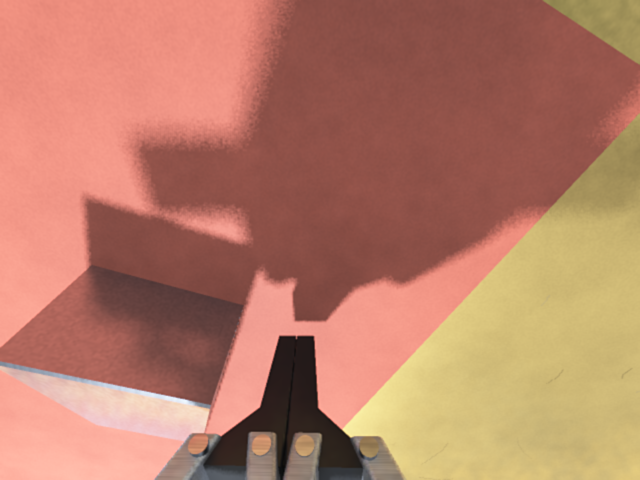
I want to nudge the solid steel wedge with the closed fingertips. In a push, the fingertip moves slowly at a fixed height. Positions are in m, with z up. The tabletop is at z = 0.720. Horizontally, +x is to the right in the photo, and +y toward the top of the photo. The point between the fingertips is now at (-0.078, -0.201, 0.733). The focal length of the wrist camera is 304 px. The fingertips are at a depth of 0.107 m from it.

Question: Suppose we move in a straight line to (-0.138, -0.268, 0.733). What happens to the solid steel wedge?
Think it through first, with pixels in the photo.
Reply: The push goes from (297, 349) to (175, 440).
In the photo, it goes mostly left.
The center of mass is at (147, 378).
The push's line passes below the center of mass.
Pushing left, below the center of mass, turns it clockwise.
Answer: It slides, and turns clockwise by about 15° (seen from above).

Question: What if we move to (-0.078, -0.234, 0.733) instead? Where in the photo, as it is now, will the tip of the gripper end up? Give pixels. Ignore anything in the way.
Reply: (300, 401)

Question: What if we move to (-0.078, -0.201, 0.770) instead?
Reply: (285, 477)

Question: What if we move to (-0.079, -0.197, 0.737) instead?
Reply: (292, 350)
